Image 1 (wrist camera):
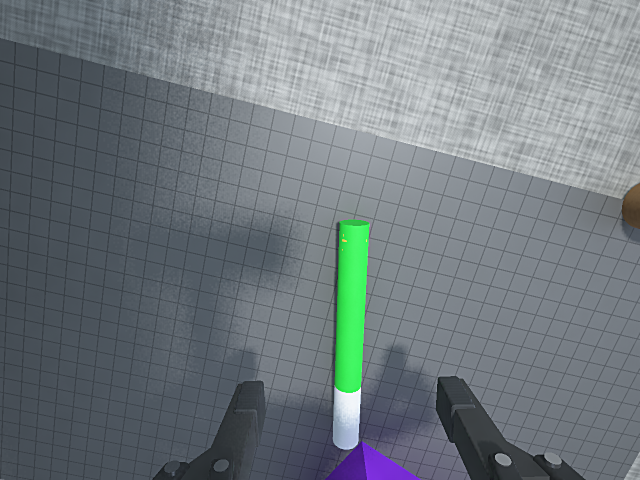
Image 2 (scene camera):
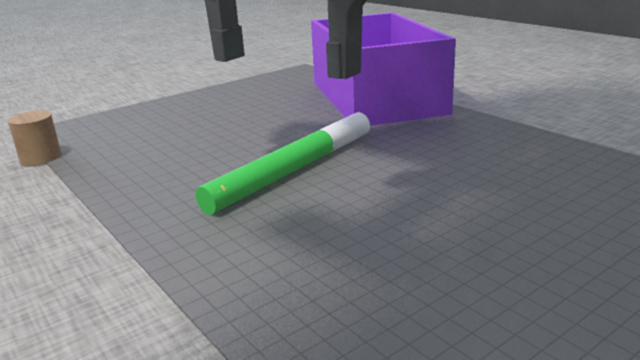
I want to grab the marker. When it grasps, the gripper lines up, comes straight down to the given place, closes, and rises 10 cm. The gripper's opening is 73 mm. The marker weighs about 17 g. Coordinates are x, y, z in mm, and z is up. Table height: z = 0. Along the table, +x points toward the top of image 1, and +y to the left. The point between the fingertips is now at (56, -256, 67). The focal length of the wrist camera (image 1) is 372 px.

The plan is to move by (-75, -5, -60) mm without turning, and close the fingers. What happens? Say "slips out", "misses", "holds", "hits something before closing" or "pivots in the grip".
holds

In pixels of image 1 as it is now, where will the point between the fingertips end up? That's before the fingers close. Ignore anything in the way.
(348, 435)

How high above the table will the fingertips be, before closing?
7 mm
